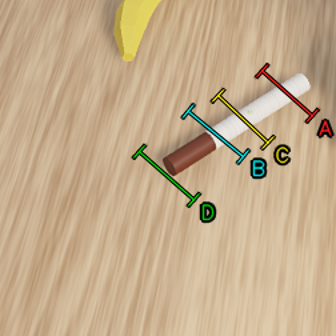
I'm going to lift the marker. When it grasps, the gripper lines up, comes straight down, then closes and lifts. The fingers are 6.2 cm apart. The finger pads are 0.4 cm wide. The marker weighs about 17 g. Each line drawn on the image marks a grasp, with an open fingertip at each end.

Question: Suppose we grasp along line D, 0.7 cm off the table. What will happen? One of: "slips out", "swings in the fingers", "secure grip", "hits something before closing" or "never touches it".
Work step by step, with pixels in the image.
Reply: Open fingertips: (139, 151) and (193, 199)
Way in: clear.
Between the pads: nothing. They close 0.4 cm to the side of it.
Answer: never touches it
